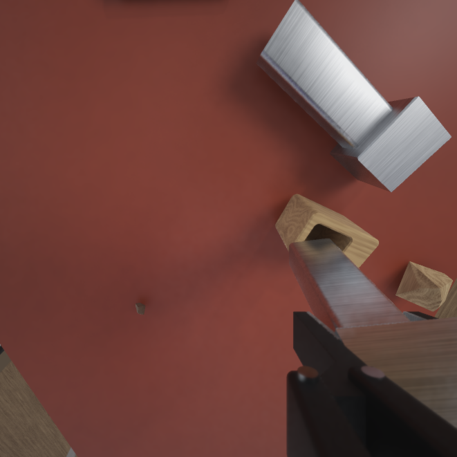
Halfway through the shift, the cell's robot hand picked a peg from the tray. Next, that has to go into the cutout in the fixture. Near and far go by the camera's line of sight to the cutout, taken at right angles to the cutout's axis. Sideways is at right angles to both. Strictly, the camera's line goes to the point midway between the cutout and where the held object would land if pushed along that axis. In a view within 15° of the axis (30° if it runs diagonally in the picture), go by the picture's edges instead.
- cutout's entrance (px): [326, 243]
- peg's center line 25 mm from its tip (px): [323, 272]
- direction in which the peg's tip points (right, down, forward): [0.00, -0.45, 0.89]
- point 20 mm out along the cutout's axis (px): [339, 257]
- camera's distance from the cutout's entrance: 17.8 cm
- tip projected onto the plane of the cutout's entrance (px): [309, 252]
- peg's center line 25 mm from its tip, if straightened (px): [323, 272]
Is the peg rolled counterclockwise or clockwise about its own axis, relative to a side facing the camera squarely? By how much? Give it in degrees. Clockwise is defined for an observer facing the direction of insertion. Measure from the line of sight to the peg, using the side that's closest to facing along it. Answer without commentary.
30 degrees clockwise
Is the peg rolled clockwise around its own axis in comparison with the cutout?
no
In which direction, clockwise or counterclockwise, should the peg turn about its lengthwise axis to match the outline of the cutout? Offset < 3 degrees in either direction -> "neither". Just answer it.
clockwise
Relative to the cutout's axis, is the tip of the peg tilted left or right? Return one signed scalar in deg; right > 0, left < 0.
0
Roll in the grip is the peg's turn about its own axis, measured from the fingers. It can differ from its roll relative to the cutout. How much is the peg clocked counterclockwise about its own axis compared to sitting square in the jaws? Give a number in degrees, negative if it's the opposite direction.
8
